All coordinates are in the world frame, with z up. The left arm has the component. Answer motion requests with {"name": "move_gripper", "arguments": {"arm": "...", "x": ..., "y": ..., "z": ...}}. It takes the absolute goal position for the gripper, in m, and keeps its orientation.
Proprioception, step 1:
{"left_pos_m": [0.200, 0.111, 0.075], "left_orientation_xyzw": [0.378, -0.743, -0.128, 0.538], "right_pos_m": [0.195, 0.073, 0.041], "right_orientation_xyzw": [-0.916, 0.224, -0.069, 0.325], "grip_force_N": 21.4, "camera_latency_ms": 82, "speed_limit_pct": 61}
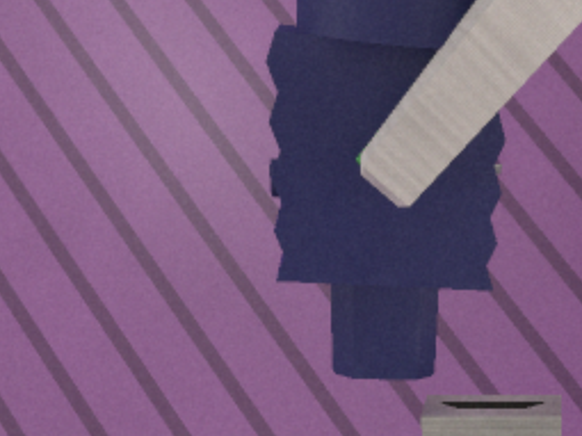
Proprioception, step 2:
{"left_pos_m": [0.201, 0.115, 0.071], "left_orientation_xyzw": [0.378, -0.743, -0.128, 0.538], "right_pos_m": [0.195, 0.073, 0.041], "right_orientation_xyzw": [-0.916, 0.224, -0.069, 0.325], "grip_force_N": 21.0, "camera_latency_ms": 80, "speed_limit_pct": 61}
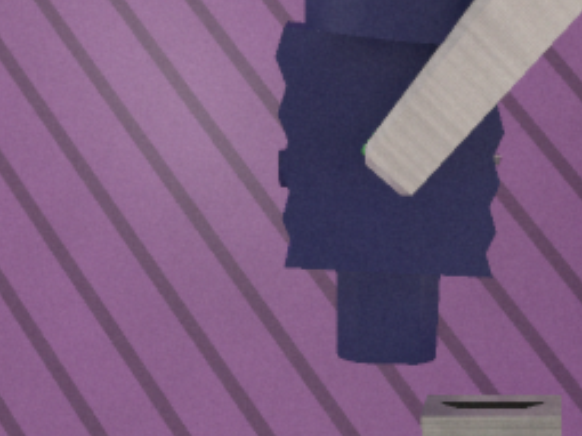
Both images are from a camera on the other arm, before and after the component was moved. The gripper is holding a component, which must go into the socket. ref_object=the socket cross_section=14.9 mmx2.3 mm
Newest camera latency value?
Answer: 80 ms
